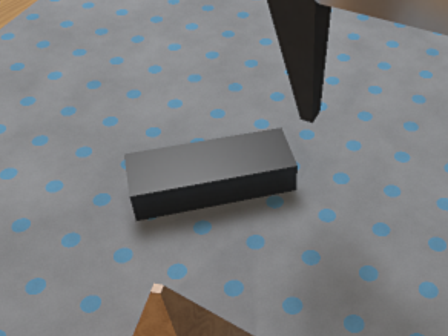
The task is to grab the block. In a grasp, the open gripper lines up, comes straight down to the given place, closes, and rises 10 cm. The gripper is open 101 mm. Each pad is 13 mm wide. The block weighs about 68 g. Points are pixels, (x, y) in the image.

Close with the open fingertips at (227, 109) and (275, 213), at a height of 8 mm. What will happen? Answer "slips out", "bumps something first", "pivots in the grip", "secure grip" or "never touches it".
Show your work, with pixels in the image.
Way in: clear.
The fingers overlap it by 13 mm from their tips.
Width at the pads: 36 mm
Once gripped, the pads press on it head-on.
Weight: about 68 g
Center of mass: (211, 172), 27 mm horizontally from the middle of where it's gripped
The pads can hold that.
Answer: secure grip
